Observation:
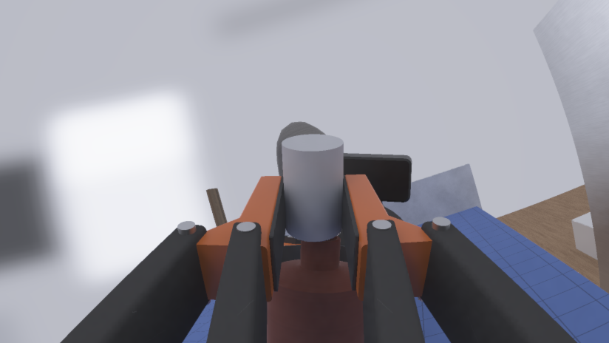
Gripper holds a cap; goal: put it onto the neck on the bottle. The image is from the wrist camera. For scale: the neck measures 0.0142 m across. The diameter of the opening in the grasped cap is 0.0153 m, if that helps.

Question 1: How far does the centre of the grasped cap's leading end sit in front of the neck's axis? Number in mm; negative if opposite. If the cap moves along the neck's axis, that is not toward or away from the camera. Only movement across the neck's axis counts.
+1.7
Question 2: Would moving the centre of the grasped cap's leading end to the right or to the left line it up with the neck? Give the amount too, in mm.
2.6 mm right
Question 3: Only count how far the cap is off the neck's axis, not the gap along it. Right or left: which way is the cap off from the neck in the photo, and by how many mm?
Left, 2.6 mm
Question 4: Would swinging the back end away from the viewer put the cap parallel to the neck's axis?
yes
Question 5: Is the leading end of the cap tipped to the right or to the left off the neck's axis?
right
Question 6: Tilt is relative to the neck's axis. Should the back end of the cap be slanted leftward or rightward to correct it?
It should be slanted rightward.
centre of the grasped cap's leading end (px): [313, 227]
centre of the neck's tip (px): [320, 237]
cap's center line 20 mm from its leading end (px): [313, 174]
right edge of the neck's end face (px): [340, 237]
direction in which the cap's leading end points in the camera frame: [0.02, 0.94, 0.33]
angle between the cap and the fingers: 90 degrees
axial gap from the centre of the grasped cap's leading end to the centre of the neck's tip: 3.8 mm
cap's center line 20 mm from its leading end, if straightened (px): [315, 170]
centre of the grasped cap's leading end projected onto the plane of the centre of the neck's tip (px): [313, 237]
